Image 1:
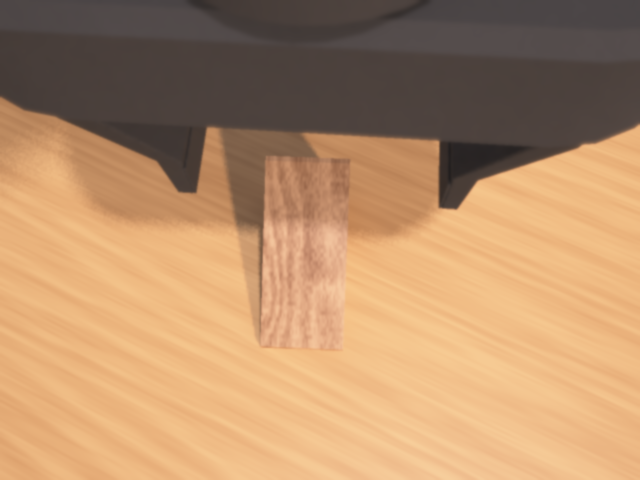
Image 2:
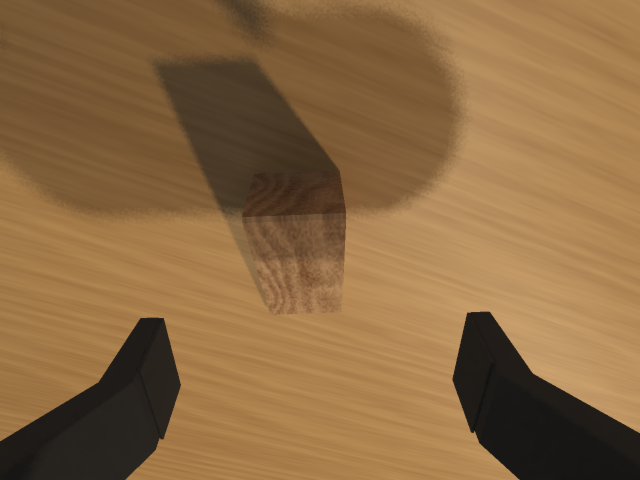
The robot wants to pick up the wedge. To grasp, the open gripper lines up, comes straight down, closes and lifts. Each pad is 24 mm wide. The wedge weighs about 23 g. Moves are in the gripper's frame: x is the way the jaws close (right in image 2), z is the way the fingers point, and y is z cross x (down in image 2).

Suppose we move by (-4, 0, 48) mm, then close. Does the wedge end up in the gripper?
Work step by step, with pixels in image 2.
Open fingertips: (199, 253) and (407, 249)
Their height above the table: 20 mm
Way in: clear.
The fingers overlap it by 10 mm from their tips.
Width at the pads: 31 mm
Once gripped, the pads press on it head-on.
Weight: about 23 g
Center of mass: (300, 243), 4 mm horizontally from the middle of where it's gripped
The pads can hold that.
Answer: Yes
